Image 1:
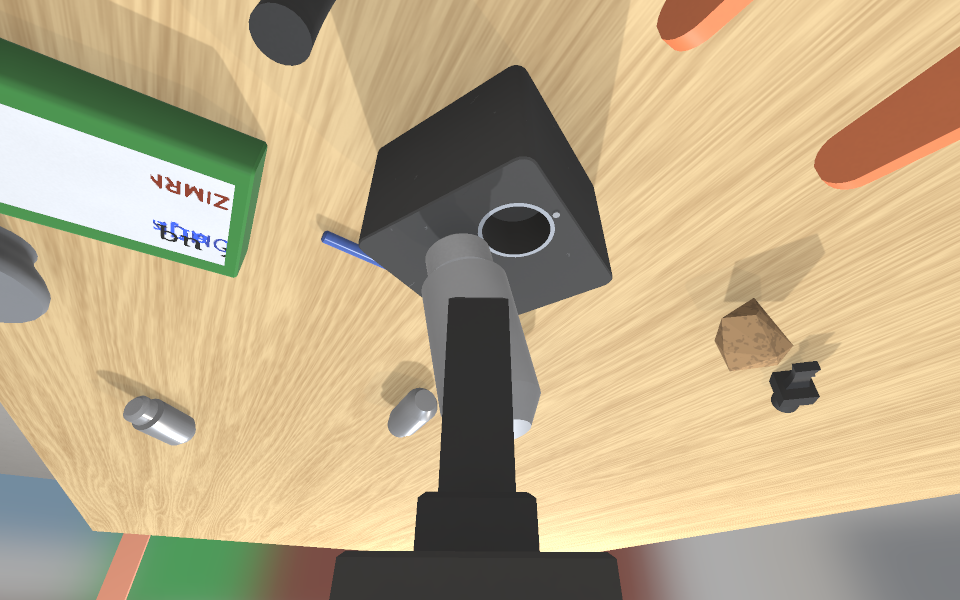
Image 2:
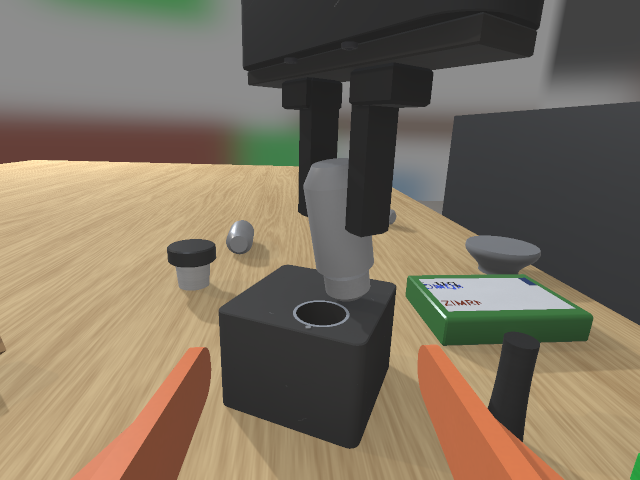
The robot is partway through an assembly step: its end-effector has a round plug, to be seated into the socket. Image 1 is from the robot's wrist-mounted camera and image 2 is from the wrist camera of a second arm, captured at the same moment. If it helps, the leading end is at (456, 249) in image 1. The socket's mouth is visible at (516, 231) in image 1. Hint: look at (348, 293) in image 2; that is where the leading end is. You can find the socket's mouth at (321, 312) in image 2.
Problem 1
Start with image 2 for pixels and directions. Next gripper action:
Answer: Swing the round plug's back end 9° to the right and 7° further from the camera, pivoting on its leading end. Shift the round plug 10.7 mm to the left and 14.3 mm nearer to the camera. Then push it straight in.
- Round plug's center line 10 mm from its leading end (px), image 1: (462, 275)
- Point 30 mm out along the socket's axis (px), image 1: (521, 319)
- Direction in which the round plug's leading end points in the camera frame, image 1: [-0.20, -0.80, 0.57]
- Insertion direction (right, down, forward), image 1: [0.00, -0.81, 0.58]
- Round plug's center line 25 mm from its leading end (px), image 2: (341, 238)
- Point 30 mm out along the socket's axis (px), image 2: (323, 238)
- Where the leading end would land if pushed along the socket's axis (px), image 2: (348, 298)
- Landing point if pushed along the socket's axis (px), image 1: (456, 242)
